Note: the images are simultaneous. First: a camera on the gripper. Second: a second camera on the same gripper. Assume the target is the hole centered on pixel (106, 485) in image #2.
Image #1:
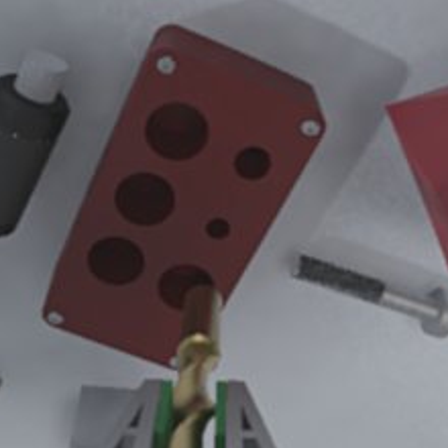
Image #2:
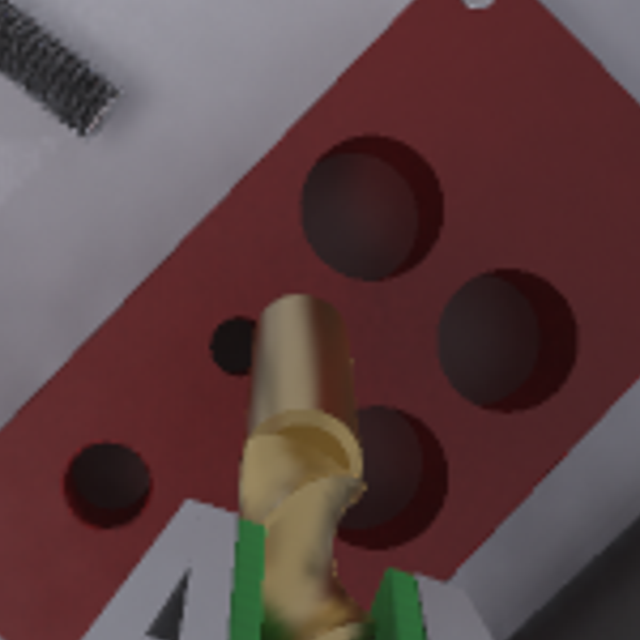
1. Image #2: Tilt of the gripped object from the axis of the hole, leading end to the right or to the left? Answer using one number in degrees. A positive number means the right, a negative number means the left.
4
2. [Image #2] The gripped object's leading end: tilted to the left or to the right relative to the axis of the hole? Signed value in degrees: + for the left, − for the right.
-4
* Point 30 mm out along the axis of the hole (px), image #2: (97, 511)
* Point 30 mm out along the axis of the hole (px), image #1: (257, 209)
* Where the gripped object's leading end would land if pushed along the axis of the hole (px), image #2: (278, 335)
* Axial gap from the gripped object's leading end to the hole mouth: 37 mm
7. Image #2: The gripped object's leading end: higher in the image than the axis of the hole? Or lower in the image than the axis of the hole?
Higher
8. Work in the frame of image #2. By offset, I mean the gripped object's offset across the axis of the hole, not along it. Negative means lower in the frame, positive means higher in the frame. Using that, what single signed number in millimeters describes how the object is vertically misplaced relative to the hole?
+20 mm
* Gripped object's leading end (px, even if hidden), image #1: (203, 301)
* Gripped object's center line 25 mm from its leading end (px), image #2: (301, 407)
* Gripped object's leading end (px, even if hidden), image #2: (301, 338)
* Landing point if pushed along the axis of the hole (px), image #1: (204, 236)
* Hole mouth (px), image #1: (253, 164)
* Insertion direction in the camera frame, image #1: [0.07, -0.63, 0.78]
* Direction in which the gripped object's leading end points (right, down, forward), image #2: [0.00, -0.30, 0.95]
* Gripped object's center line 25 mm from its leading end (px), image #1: (200, 331)
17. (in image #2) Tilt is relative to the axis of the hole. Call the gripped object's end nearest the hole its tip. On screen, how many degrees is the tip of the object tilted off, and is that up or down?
15°, up
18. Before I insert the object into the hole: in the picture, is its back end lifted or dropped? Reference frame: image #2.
Dropped
